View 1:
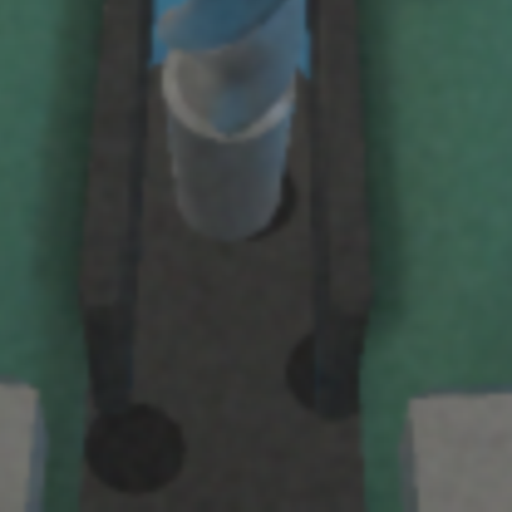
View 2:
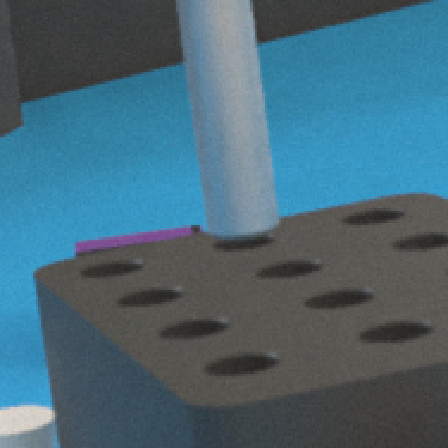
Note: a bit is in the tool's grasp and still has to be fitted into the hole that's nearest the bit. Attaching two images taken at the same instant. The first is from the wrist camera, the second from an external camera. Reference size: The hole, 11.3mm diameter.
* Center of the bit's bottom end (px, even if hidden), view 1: (227, 196)
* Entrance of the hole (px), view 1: (247, 194)
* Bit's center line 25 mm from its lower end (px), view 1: (228, 145)
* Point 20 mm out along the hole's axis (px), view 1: (250, 158)
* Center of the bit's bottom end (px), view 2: (244, 233)
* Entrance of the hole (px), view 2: (241, 363)
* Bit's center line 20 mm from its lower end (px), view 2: (226, 101)
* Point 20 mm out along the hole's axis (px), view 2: (223, 231)
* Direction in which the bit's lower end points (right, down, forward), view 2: [0.14, 0.98, 0.15]
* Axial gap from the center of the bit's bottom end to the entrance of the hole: 18.5 mm
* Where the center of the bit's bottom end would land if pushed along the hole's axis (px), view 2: (260, 354)
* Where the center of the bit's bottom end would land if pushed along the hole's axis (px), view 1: (226, 225)
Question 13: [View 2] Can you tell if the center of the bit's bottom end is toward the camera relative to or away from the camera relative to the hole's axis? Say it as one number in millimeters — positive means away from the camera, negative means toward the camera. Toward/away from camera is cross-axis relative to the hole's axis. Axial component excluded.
+3.7
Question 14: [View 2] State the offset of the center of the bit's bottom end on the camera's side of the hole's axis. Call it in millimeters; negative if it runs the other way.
-3.7
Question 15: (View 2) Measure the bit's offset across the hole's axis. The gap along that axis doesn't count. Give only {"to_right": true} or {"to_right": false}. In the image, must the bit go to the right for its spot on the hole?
{"to_right": false}
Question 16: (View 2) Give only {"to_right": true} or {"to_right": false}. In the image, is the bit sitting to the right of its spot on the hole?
{"to_right": true}
